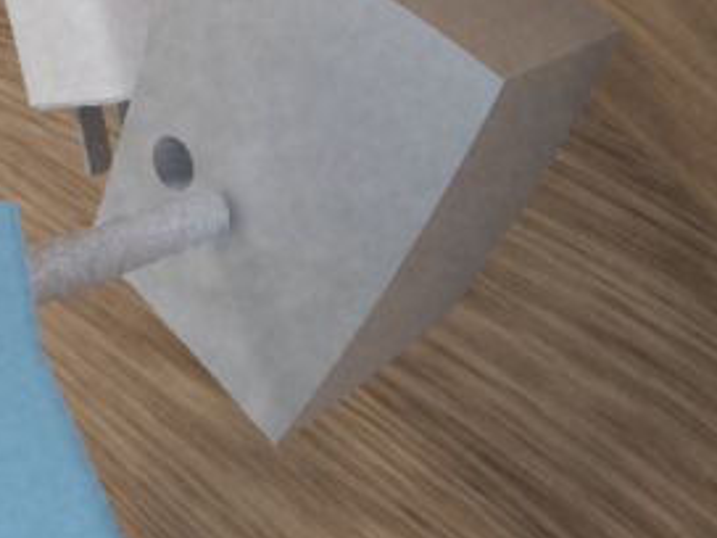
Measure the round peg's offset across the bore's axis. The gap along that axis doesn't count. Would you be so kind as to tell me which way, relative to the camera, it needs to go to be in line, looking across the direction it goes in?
Away from the camera
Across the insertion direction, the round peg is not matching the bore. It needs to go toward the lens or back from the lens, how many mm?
Back from the lens, 4 mm.
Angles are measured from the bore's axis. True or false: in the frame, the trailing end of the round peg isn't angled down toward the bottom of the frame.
True
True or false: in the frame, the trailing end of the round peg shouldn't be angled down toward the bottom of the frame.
False
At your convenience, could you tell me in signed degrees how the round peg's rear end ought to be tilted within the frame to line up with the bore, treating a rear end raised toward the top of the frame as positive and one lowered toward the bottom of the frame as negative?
-2°
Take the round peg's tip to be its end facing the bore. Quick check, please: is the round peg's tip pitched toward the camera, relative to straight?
Yes
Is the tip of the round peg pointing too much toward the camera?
Yes
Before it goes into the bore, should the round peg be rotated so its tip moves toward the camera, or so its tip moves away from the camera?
It should be rotated so its tip moves away from the camera.
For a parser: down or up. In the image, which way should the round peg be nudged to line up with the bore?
up
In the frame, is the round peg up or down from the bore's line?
It's down from the line in the frame.
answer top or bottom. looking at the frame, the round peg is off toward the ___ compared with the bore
bottom
